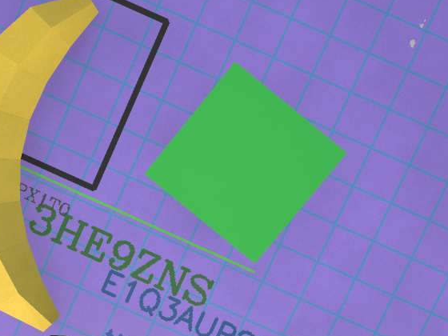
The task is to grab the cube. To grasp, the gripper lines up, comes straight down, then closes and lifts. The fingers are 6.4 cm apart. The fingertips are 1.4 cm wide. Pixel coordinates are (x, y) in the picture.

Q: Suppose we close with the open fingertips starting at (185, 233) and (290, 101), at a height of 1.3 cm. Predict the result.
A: It's held firmly, and lifts cleanly.
